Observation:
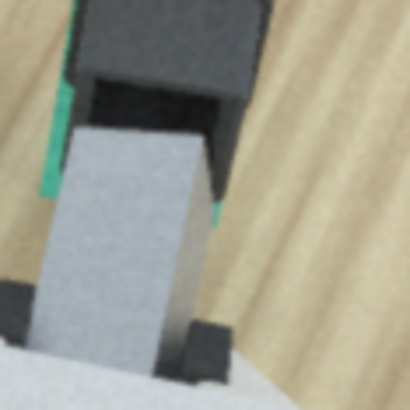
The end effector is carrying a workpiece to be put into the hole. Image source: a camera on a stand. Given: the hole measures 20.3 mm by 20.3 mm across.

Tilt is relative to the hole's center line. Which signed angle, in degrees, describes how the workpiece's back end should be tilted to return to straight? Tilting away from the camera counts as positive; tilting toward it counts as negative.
-5°
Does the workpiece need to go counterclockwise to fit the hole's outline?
No
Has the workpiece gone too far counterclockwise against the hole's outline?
Yes
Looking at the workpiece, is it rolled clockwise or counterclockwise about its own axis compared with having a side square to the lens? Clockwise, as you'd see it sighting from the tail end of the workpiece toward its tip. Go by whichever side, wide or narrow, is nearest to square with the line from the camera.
Counterclockwise
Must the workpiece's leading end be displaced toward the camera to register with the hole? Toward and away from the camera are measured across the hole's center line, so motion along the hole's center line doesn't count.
No
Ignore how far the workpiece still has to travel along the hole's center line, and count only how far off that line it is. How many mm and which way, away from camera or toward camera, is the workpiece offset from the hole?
2.3 mm toward the camera.
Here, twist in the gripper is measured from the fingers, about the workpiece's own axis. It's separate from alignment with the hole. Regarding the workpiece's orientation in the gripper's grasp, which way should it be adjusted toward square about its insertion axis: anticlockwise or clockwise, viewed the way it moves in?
Clockwise
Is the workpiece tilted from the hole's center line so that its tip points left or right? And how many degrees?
3 degrees right
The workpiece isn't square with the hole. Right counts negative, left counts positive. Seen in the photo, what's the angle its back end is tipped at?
3°
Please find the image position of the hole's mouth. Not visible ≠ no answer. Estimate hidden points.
[151, 137]
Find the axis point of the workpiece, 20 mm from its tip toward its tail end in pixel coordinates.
[122, 273]
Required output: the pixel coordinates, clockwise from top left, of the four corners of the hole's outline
[94, 83], [226, 105], [206, 189], [79, 168]
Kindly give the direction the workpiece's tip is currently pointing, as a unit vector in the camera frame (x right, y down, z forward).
[0.25, -0.82, 0.51]
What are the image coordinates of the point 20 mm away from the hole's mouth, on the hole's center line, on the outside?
[136, 234]
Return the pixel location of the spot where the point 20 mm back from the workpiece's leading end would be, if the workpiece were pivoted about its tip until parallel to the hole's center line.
[130, 267]
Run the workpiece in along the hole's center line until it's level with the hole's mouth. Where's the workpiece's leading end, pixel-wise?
[152, 127]
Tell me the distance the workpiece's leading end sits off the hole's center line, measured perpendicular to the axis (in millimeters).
2.3
